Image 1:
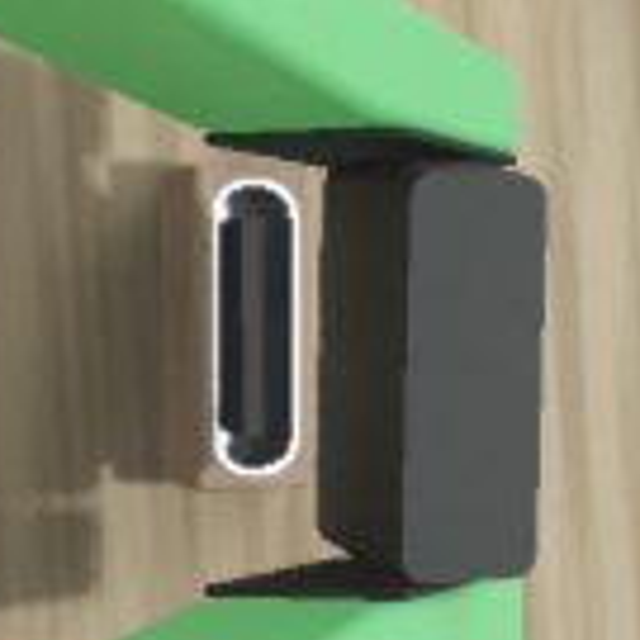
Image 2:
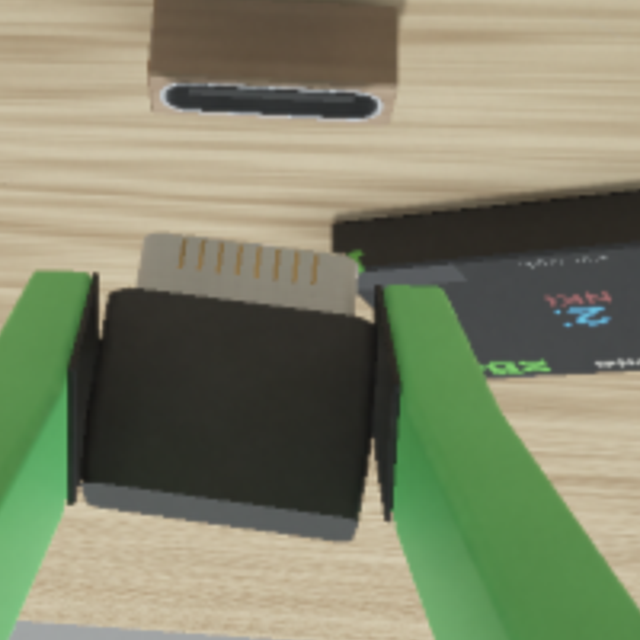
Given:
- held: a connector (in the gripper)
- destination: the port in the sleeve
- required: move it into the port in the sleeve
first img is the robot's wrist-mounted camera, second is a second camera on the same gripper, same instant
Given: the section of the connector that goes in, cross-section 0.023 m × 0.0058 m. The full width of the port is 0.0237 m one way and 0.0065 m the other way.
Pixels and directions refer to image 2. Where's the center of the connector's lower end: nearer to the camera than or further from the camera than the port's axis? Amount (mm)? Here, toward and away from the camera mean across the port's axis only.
Further, 2.0 mm
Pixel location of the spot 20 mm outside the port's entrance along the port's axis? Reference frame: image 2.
[262, 272]
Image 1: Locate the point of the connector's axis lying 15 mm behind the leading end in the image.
[414, 362]
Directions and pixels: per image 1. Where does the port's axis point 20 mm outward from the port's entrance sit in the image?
[340, 328]
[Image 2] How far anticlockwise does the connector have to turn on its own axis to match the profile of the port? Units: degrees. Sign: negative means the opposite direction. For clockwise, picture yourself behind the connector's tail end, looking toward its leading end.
0.5
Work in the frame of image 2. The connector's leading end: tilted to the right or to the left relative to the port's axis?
Right
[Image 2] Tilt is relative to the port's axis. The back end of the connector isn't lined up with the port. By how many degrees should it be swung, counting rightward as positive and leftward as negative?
+3.6°
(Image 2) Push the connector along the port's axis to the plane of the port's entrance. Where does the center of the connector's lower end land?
[258, 108]
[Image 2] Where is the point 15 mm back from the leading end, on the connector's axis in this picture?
[233, 388]
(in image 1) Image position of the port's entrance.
[256, 327]
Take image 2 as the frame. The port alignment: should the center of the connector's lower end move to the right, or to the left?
Right
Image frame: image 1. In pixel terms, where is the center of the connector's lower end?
[352, 346]
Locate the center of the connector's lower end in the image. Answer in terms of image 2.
[250, 253]
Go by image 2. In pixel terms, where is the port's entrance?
[270, 101]
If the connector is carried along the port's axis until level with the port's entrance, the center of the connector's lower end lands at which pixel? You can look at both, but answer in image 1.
[278, 343]
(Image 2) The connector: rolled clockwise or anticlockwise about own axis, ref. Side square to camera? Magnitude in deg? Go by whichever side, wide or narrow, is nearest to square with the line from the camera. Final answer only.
Anticlockwise, 1.4°
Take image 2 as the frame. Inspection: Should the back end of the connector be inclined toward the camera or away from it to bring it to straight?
The back end should be inclined 4.1° away from the camera.
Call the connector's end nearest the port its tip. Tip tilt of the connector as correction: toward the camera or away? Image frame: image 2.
As correction, the tip should be tilted 4.1° toward the camera.
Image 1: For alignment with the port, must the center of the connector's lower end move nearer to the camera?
Yes
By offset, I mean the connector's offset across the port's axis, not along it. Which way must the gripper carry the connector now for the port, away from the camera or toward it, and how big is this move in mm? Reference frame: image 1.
Toward the camera, 2.0 mm.
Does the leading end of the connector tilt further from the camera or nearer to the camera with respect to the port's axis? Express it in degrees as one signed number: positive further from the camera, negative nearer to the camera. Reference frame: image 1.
4.0
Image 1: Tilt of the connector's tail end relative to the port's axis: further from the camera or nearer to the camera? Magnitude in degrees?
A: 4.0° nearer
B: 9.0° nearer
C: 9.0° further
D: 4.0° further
A
